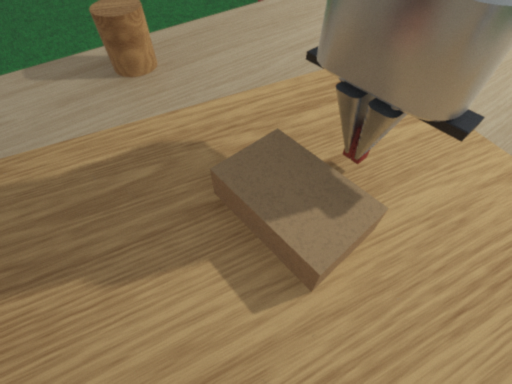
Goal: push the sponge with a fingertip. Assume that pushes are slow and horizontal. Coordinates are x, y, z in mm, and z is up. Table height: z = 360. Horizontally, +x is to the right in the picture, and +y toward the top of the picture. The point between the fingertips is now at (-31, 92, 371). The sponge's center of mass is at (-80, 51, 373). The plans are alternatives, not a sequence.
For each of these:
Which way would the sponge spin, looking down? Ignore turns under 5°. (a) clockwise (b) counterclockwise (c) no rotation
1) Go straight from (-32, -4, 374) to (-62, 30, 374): c
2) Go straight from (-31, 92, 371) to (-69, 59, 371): c
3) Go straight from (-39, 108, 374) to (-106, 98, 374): b
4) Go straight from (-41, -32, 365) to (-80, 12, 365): a
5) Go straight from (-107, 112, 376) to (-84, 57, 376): c
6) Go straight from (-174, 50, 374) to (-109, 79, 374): a
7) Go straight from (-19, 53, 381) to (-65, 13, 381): a
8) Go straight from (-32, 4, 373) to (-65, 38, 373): c
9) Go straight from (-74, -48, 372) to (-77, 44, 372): b
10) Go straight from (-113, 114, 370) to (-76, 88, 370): a
